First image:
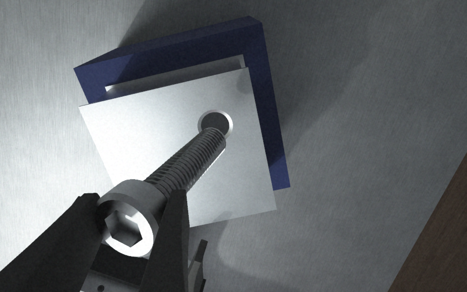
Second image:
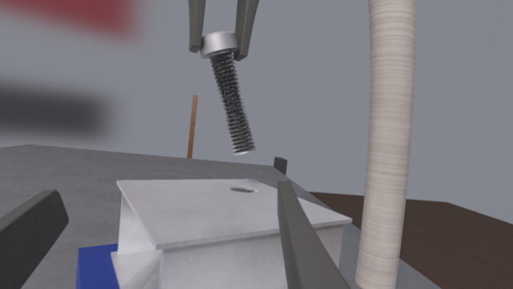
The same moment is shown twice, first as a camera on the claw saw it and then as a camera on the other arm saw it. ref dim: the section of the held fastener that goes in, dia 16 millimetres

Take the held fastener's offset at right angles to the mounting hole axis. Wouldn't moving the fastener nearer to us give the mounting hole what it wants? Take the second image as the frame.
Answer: Yes

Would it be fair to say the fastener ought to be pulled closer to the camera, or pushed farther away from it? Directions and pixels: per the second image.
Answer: pulled

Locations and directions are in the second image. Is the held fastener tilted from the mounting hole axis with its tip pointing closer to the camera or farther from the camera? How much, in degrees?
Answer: farther, 5.7°

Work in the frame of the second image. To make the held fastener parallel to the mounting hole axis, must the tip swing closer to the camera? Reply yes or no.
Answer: yes

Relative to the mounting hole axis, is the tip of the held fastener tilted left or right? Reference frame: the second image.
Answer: right
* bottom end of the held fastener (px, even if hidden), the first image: (212, 141)
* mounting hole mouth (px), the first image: (215, 126)
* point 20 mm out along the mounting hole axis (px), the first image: (214, 139)
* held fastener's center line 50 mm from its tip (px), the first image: (165, 187)
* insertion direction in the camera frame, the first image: [-0.04, -0.42, 0.91]
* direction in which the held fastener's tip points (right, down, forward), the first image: [0.32, -0.38, 0.87]
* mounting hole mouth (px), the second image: (242, 188)
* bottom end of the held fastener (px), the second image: (244, 152)
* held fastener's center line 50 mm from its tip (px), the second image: (226, 78)
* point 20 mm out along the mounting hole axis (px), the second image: (245, 159)
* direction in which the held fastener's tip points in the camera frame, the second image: [0.23, 0.96, 0.16]
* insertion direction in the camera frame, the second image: [-0.11, 0.99, 0.06]
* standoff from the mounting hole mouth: 24.9 mm
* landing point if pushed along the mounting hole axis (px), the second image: (241, 188)
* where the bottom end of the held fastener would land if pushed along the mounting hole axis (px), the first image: (213, 124)
